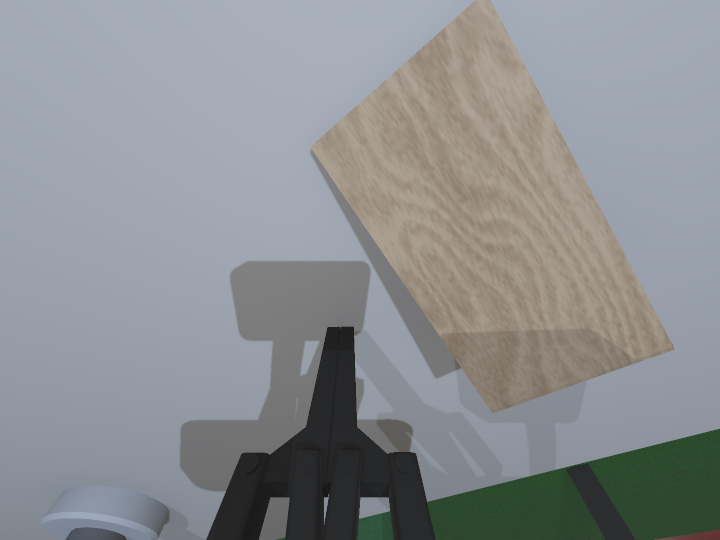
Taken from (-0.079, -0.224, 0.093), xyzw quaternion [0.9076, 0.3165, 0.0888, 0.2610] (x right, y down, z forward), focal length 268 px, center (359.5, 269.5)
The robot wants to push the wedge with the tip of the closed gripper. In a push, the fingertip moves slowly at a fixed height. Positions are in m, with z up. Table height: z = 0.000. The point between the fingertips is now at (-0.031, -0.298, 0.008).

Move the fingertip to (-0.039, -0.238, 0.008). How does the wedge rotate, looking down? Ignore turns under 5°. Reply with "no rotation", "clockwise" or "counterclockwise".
clockwise

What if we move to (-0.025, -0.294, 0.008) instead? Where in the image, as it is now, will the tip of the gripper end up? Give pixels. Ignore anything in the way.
(358, 336)
